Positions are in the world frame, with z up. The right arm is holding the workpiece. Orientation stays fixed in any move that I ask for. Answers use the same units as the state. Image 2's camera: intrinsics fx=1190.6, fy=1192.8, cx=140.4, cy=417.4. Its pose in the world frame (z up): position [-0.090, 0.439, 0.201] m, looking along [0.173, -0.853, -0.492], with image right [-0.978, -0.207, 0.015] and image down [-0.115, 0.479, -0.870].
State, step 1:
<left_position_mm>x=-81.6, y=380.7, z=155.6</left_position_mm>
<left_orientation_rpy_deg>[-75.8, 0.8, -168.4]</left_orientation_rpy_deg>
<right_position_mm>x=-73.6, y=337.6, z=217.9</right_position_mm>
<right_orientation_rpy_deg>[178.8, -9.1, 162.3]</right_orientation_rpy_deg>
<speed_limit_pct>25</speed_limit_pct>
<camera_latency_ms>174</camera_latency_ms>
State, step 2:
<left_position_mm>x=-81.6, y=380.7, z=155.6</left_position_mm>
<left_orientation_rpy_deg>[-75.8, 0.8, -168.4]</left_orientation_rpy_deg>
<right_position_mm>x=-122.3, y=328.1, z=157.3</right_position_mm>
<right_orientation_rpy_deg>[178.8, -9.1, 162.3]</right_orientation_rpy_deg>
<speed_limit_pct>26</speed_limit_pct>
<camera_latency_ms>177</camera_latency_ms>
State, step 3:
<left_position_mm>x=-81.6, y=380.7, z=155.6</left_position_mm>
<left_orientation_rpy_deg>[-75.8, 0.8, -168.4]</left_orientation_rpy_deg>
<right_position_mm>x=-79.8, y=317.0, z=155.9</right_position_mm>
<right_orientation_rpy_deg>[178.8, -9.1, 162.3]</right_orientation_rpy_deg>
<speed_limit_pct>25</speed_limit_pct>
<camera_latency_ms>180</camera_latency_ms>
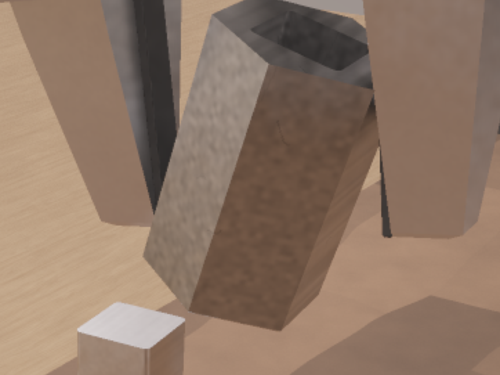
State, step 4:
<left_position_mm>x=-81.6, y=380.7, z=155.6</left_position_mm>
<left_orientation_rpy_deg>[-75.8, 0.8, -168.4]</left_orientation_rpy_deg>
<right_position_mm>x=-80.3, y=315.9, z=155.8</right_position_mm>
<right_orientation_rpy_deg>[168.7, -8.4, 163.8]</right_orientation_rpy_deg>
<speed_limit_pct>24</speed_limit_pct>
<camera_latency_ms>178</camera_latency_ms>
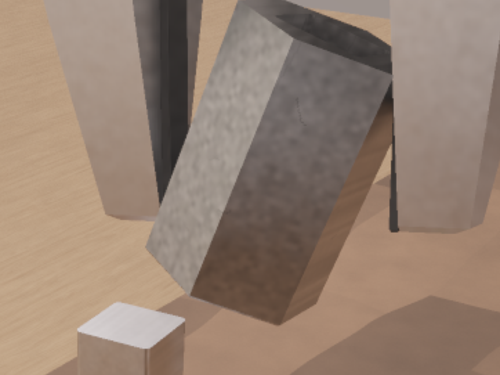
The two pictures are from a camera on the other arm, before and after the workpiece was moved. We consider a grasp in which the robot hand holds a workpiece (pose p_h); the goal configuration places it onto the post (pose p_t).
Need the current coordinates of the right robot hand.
x=-80.3, y=315.9, z=155.8

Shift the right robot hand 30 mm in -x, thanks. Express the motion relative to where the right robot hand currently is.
x=-30.0, y=0.0, z=0.0

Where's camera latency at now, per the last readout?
178 ms
